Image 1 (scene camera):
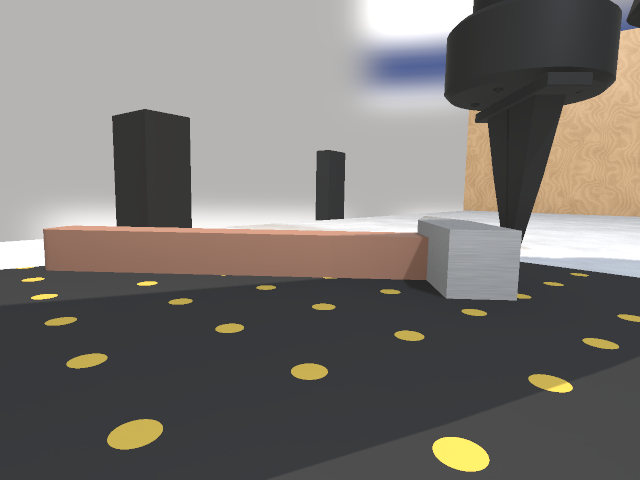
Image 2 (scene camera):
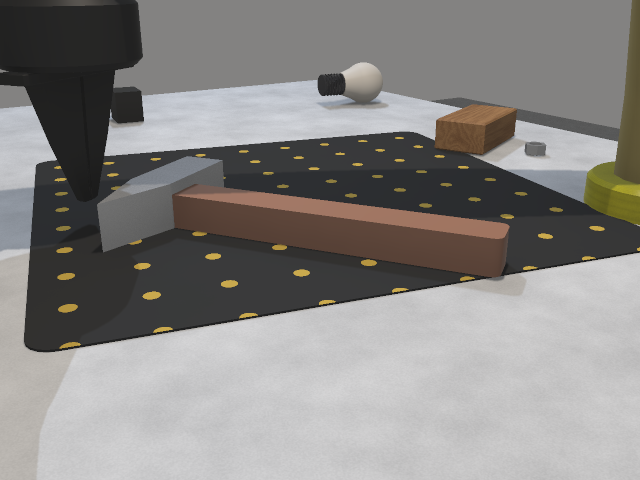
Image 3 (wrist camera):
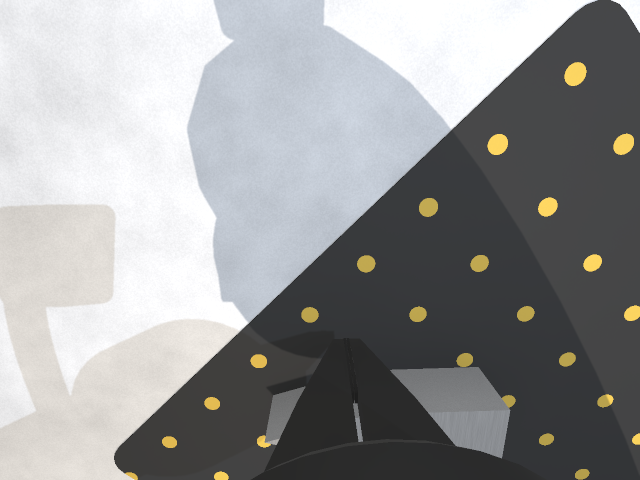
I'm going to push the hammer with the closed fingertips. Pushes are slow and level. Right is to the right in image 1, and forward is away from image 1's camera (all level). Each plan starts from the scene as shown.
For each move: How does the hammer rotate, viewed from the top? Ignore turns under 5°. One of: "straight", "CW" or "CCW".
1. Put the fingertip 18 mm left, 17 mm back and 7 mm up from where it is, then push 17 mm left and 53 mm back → CW
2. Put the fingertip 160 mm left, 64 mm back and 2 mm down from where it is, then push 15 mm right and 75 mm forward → CW
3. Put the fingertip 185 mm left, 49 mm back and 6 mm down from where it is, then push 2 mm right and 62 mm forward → CW
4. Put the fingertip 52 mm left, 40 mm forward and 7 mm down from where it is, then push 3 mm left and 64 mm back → straight
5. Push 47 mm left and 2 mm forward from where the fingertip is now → CCW
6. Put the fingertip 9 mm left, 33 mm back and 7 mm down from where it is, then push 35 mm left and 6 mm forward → straight
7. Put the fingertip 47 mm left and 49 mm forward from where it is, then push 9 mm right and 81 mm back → CW
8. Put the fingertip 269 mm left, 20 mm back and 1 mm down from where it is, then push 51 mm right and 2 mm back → straight
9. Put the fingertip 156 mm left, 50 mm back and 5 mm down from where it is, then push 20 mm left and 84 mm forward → CW
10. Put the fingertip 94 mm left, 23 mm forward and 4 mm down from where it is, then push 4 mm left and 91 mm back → CCW
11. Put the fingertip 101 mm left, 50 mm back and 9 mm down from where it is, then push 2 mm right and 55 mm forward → CW
